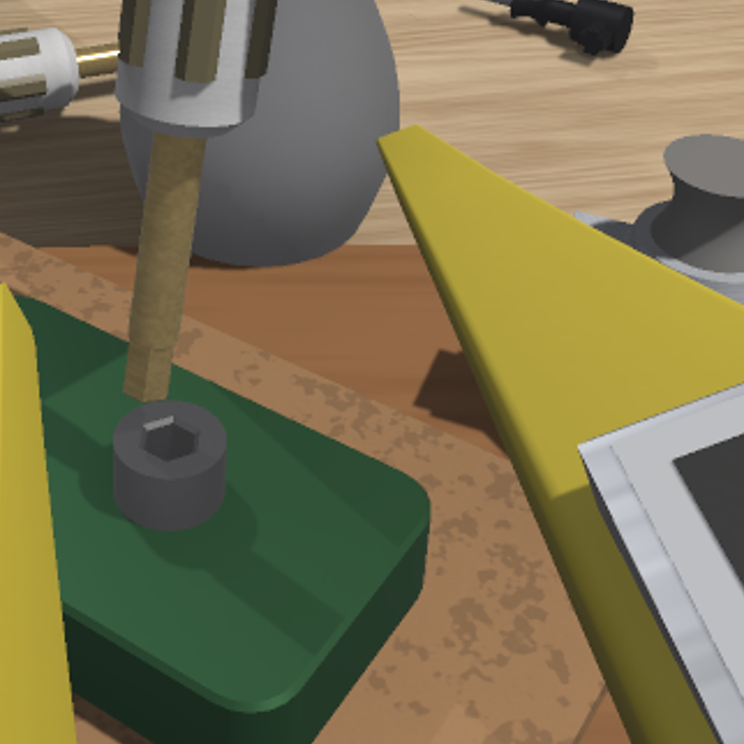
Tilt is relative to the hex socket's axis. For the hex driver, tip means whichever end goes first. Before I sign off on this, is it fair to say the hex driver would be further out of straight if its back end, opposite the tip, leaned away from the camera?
Yes

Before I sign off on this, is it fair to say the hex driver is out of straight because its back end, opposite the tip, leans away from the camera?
Yes

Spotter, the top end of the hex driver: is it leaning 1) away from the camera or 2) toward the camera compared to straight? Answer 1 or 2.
1

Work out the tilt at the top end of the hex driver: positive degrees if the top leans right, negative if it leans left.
+7°

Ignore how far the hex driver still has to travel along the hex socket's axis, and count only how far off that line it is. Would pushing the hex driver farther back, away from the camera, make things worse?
Yes

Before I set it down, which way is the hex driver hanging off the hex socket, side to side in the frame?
Left
